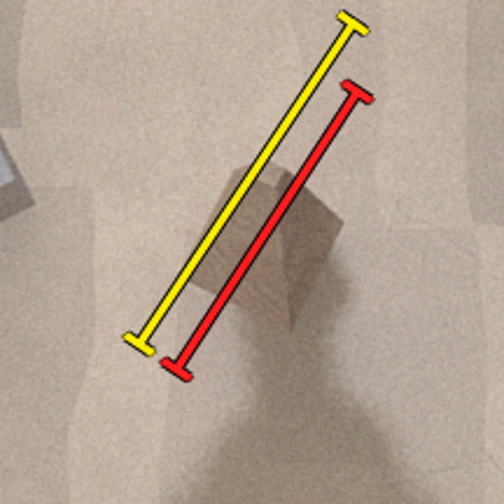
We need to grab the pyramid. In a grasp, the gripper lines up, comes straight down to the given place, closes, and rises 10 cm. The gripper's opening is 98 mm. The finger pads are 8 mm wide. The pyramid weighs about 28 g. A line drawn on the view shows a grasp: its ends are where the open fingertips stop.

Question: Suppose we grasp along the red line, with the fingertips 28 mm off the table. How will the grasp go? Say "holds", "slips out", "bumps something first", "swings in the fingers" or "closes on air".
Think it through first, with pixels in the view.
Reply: Open fingertips: [176, 369] and [357, 91]
Way in: clear.
The fingers overlap it by 47 mm from their tips.
Width at the pads: 27 mm
Once gripped, the pads press on it about 15° from head-on.
Weight: about 28 g
Center of mass: [263, 232], 2 mm horizontally from the middle of where it's gripped
The pads can hold that.
Answer: holds
